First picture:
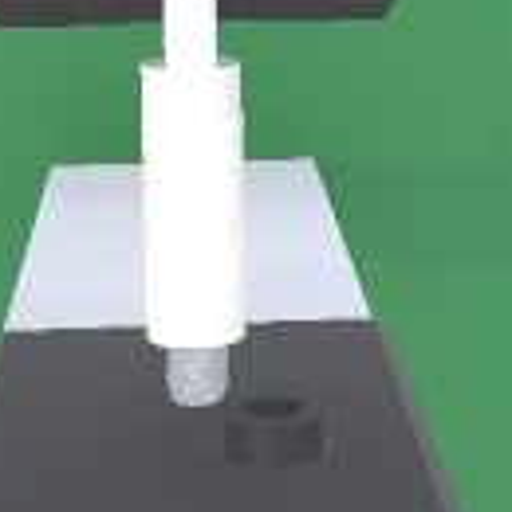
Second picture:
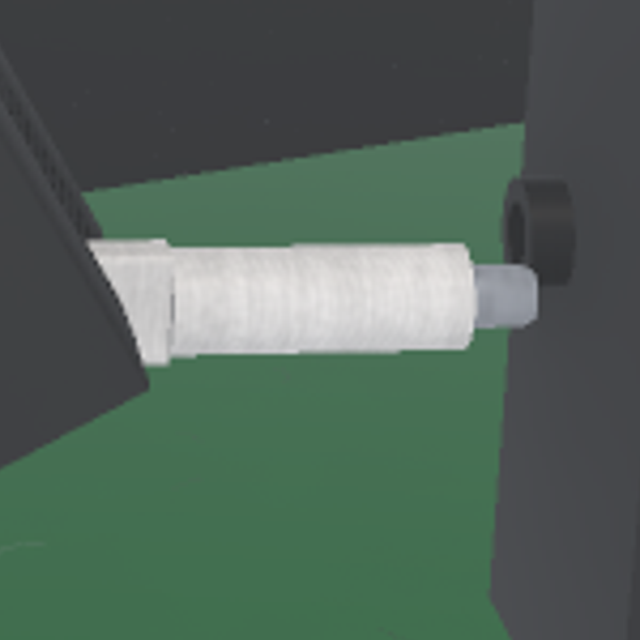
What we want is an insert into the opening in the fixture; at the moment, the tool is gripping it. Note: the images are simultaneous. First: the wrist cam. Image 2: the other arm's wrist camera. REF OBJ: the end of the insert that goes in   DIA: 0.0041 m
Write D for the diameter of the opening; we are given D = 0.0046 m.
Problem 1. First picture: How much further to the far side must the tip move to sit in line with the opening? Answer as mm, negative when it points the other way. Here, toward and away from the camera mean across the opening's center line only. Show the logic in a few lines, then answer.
The first picture: tip at [197, 398], opening at [272, 407]
The second picture: tip at [531, 295], opening at [516, 234]
Let g be the gap along the axis, d the offset away from the first picture's camera, and s the offset to the right in the first picture
s ≈ -5.3 mm
In the first picture it looks 0.8 mm out along the axis: 0.95 g + 0.31 d + 0.01 s = 0.8
In the second picture it looks 4.0 mm across the axis (down is positive): 0.92 d - 0.38 s = 4.0
Solving: g = 0.2 mm, d = 2.2 mm
Answer: -2.2
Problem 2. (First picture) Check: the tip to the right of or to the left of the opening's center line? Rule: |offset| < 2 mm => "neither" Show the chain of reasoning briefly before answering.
Tip at [197, 398], opening at [272, 407]
Gap along the axis ≈ 0.1 mm
Pushed straight in, it lands at [197, 400]
Its miss has a component of 74.7 px left
Scale that way ≈ 14.18 px/mm
Offset = 74.7 / 14.18 = 5.3 mm
Answer: Left
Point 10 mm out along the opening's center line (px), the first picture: [270, 269]
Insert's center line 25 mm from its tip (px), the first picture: [190, 53]
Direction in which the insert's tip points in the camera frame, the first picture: [0.01, 0.99, 0.12]
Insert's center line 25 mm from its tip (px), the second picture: [155, 302]
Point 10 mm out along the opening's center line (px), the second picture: [371, 236]
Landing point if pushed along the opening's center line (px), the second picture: [533, 295]
